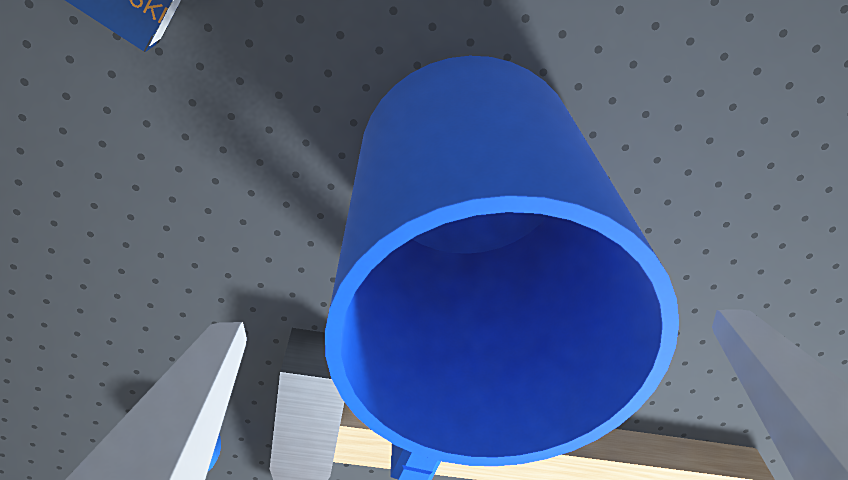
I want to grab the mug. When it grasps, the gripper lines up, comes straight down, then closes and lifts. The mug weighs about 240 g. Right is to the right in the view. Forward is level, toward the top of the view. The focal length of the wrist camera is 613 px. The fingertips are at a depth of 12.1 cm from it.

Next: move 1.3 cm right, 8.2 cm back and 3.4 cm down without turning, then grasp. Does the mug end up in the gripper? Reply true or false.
false
